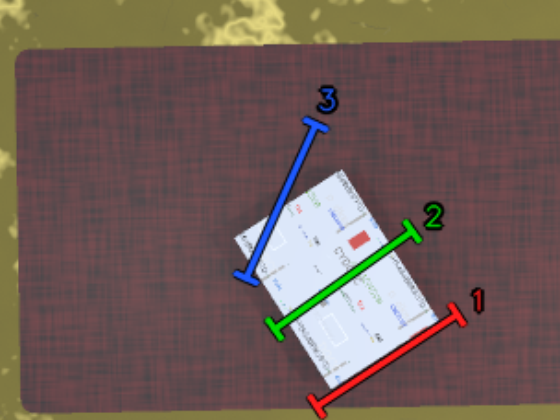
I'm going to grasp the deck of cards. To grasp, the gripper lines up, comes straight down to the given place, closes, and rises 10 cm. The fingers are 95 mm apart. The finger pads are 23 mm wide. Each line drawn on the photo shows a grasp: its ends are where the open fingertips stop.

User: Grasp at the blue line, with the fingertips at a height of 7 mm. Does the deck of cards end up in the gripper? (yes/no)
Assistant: no
